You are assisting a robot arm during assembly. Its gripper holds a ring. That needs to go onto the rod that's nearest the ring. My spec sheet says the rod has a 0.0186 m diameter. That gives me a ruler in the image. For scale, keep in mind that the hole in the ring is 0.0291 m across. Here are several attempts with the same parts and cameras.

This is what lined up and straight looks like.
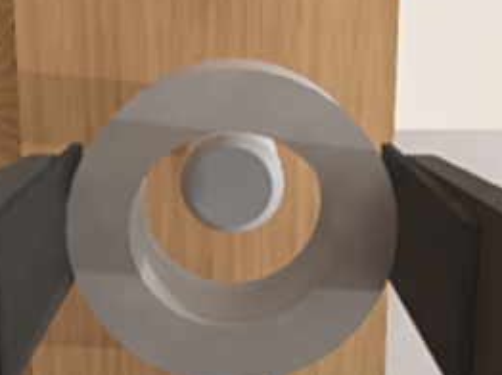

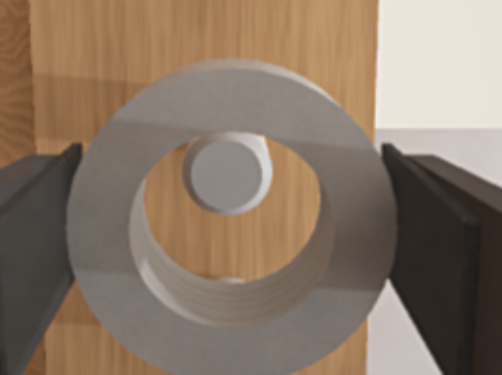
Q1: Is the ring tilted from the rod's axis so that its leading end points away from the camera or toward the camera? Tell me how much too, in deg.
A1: 0°

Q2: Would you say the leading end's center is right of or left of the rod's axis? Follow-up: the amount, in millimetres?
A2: Right, 0.9 mm

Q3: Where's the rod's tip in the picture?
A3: [226, 175]

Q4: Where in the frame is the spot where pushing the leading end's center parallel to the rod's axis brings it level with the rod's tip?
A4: [231, 163]
